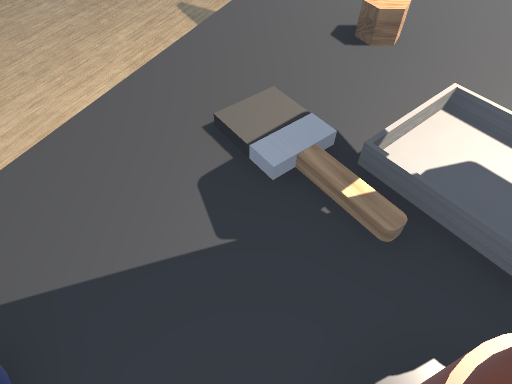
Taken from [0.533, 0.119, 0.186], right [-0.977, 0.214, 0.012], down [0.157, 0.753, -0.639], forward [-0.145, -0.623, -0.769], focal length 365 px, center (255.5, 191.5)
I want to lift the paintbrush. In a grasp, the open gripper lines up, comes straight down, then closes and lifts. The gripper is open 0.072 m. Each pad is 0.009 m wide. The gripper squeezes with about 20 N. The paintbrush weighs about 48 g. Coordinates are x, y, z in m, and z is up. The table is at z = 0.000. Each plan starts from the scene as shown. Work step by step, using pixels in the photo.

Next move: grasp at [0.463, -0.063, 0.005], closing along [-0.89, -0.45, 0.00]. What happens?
Open fingertips: [253, 169] and [327, 127]
Their height above the table: 0.005 m
Way in: clear.
The fingers overlap it by 0.008 m from their tips.
Width at the pads: 0.058 m
Once gripped, the pads press on it head-on.
Weight: about 48 g
Center of mass: [295, 146], 0.002 m horizontally from the middle of where it's gripped
The pads can hold that.
Answer: It's held firmly, and lifts cleanly.

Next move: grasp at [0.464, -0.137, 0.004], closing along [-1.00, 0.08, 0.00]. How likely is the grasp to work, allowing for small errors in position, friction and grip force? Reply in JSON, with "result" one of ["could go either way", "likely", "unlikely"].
Open fingertips: [225, 92] and [309, 86]
Their height above the table: 0.004 m
Way in: clear.
Between the pads: nothing. They close 0.003 m to the side of it.
Answer: {"result": "unlikely"}

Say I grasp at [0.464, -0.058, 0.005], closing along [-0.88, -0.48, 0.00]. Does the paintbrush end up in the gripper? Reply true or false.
Open fingertips: [256, 176] and [328, 130]
Their height above the table: 0.005 m
Way in: clear.
The fingers overlap it by 0.008 m from their tips.
Width at the pads: 0.059 m
Once gripped, the pads press on it head-on.
Weight: about 48 g
Center of mass: [295, 146], 0.003 m horizontally from the middle of where it's gripped
The pads can hold that.
Answer: true

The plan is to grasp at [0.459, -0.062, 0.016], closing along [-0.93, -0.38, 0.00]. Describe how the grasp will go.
Open fingertips: [258, 155] and [338, 116]
Their height above the table: 0.016 m
Way in: clear.
Between the pads: nothing. They close 0.003 m short of it.
Answer: The fingers miss it, and close on air.

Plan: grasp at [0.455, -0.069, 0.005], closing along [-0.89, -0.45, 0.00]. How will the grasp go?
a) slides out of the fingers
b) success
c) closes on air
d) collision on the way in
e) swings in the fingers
Open fingertips: [264, 162] and [336, 121]
Their height above the table: 0.005 m
Way in: a finger hits the paintbrush at [268, 158].
Answer: d
